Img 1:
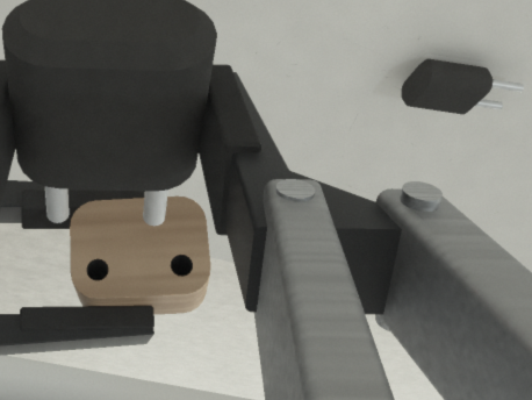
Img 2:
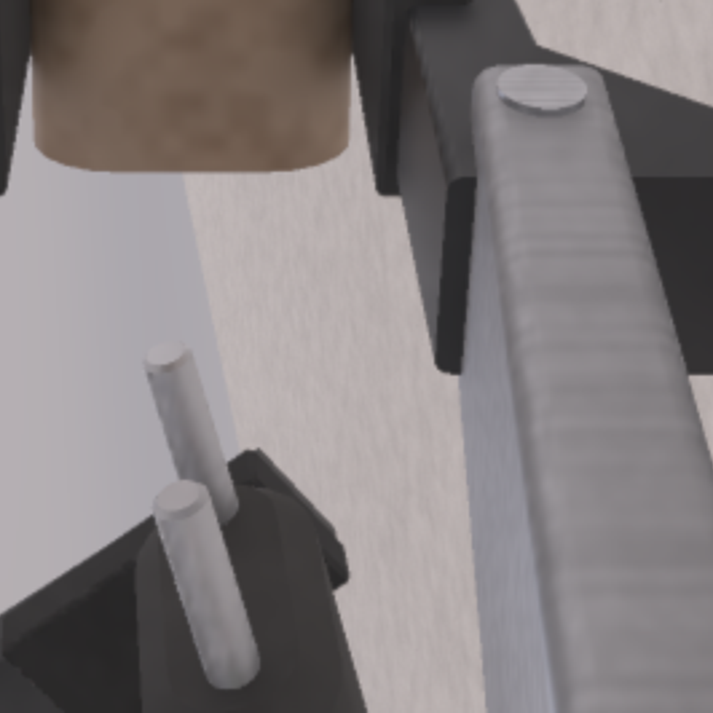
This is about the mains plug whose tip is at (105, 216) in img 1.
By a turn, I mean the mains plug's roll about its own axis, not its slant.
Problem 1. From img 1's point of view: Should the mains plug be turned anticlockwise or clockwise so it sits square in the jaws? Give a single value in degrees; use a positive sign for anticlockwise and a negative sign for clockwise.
1
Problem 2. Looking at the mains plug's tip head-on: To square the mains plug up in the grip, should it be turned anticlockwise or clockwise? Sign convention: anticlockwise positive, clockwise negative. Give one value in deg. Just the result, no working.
-1
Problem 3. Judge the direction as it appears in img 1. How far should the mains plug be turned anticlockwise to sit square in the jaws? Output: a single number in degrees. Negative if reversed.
1
